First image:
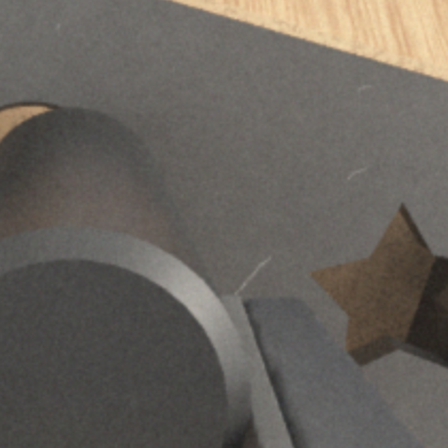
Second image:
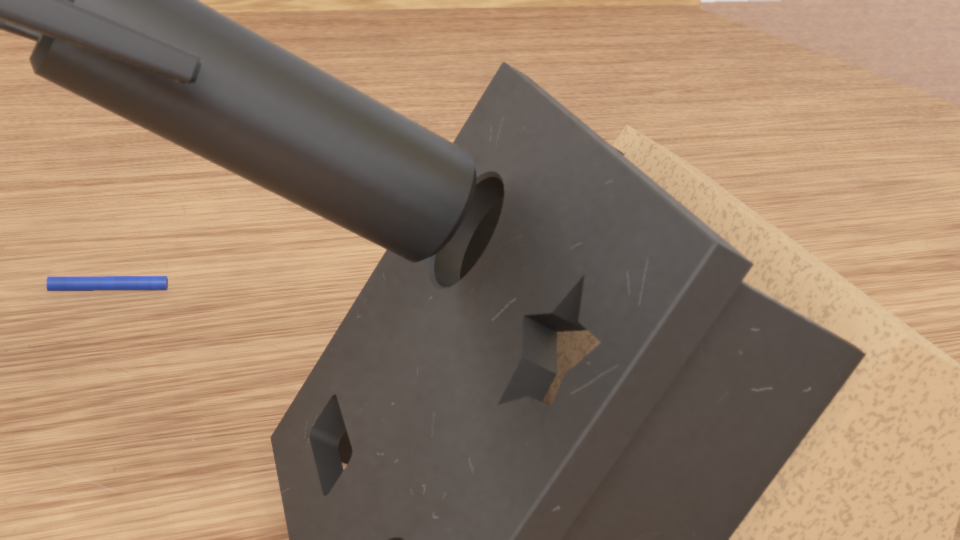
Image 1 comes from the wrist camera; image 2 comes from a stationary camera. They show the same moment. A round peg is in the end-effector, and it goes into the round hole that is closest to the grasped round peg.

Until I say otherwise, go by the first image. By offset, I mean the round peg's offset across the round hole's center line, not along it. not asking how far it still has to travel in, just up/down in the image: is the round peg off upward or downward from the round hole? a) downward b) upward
b
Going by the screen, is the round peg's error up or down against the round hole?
The error is up on the screen.
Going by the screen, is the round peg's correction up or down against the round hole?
The correction is down on the screen.
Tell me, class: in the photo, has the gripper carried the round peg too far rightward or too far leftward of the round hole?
It has carried it too far rightward.
